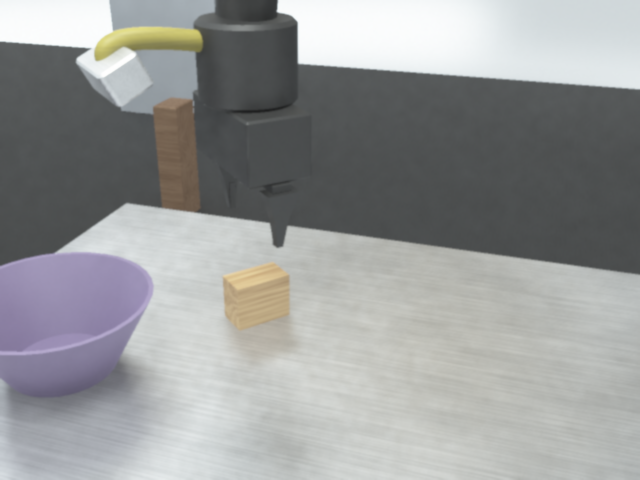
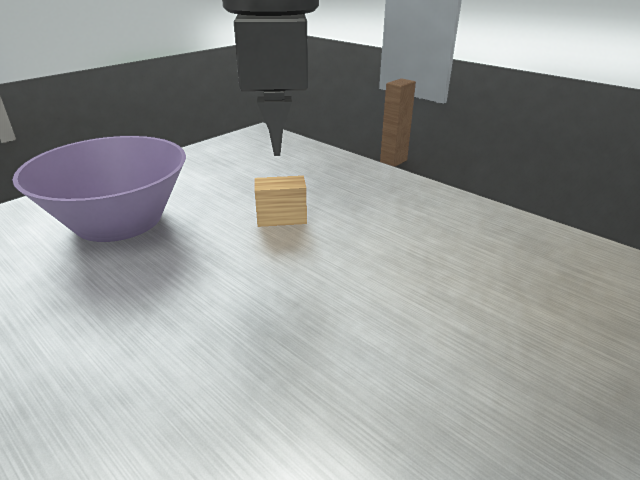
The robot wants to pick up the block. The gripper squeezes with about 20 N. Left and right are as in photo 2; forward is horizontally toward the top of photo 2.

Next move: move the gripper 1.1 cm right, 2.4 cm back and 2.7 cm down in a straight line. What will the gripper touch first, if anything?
Nothing
